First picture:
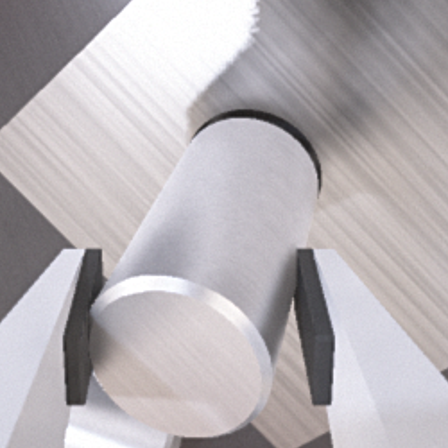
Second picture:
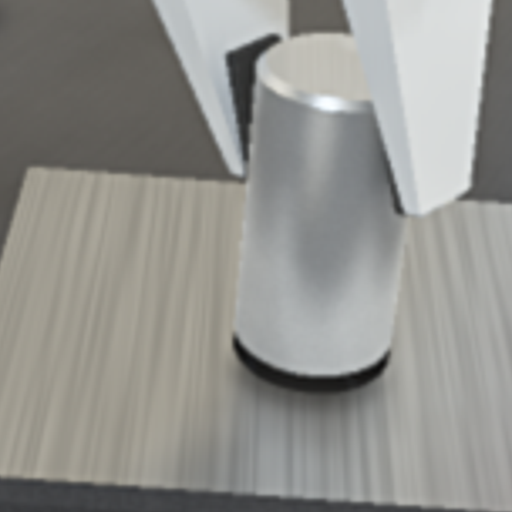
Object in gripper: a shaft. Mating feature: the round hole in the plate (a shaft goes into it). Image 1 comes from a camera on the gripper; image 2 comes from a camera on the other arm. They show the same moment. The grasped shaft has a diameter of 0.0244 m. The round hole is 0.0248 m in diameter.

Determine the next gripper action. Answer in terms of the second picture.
It's lined up and straight, so slide it straight in.
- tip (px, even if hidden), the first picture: (249, 178)
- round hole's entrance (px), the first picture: (252, 172)
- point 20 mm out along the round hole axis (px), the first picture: (227, 235)
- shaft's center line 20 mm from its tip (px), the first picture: (223, 243)
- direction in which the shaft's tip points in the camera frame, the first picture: [0.26, -0.33, 0.91]
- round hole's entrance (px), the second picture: (311, 346)
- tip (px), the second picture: (312, 334)
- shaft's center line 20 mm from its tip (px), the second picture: (325, 225)
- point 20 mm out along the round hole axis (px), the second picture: (324, 237)
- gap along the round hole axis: 0.0023 m
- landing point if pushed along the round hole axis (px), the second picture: (310, 346)
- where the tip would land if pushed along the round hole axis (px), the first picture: (252, 171)

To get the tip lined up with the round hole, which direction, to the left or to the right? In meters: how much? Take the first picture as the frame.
0.0000 m
